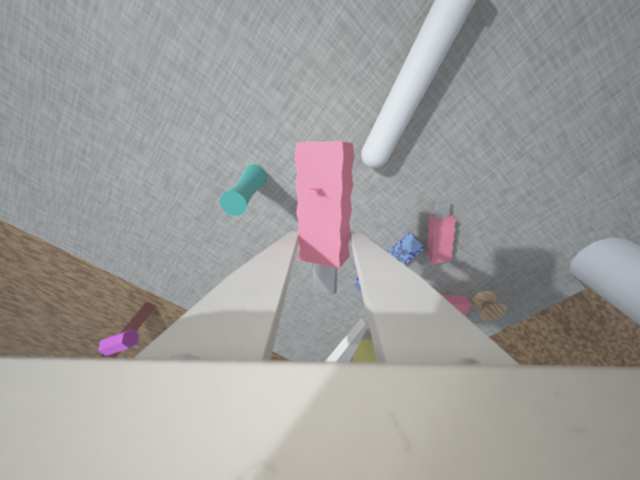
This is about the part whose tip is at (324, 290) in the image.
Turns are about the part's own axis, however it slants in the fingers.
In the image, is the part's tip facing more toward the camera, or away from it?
Away
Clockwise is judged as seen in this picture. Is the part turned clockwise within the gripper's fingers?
Yes
